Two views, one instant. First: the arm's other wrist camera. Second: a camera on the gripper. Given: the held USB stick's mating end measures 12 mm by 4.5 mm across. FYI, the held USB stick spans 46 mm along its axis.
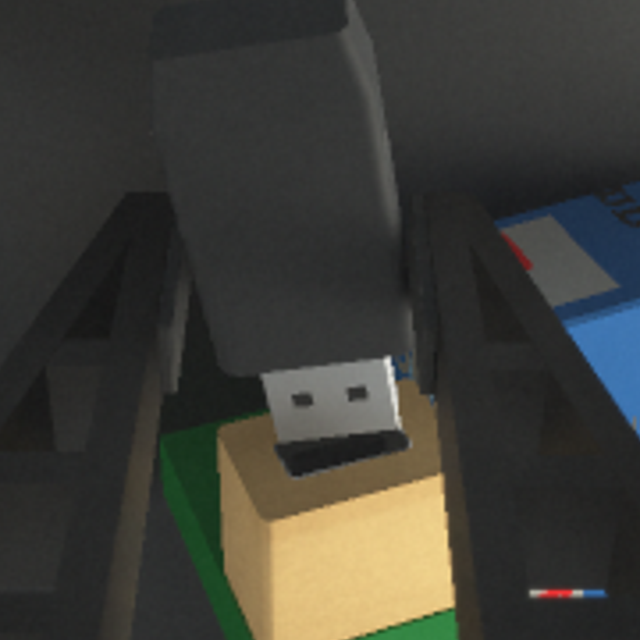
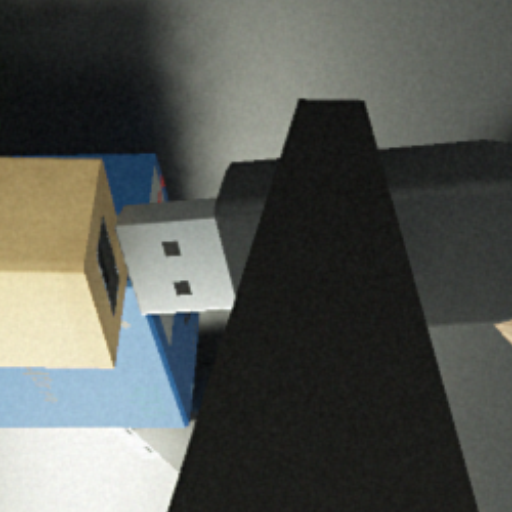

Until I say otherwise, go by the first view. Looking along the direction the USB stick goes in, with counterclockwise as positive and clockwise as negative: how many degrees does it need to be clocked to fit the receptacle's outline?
22°
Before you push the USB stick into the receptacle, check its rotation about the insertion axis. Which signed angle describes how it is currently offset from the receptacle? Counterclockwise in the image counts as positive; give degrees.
-22°
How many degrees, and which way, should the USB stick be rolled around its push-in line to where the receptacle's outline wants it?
22° counterclockwise.
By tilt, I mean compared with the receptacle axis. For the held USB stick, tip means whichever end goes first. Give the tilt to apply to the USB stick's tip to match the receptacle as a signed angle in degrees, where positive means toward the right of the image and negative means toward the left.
-10°
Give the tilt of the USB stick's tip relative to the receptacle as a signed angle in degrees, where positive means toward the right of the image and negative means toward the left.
+10°
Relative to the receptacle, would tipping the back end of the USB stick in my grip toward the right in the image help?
Yes
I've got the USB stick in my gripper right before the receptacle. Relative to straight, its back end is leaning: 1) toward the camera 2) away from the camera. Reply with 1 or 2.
1
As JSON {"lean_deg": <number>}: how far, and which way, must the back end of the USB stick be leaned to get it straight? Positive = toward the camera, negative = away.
{"lean_deg": -5}
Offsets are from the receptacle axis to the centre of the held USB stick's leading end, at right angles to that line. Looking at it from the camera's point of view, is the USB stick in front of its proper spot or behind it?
behind
